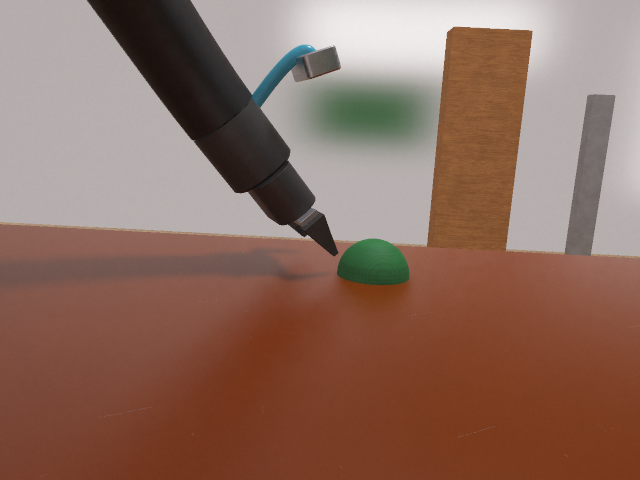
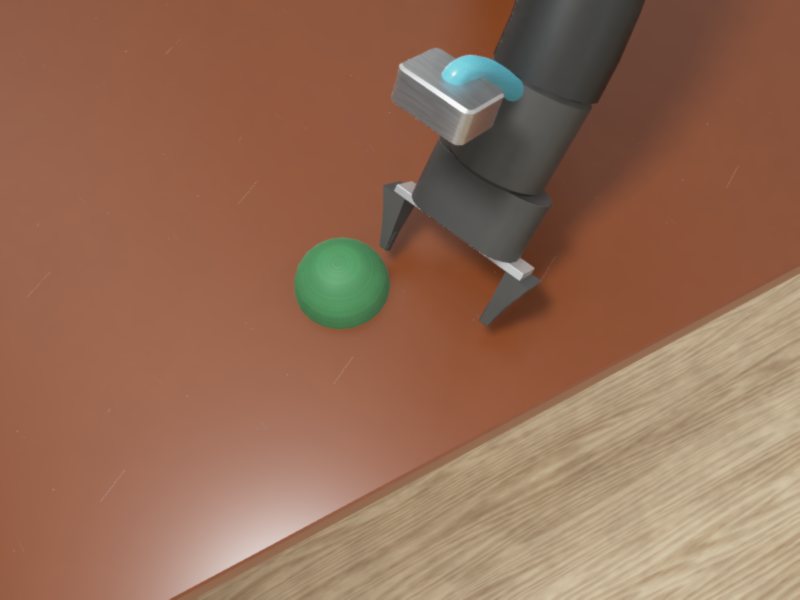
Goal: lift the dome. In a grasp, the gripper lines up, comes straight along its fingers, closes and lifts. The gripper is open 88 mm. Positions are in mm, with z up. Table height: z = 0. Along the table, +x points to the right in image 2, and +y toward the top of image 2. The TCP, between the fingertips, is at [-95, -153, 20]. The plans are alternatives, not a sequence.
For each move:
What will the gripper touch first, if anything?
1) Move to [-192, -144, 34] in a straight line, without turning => The dome
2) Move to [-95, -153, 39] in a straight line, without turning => Nothing
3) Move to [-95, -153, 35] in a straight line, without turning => Nothing
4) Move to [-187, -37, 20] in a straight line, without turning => Nothing
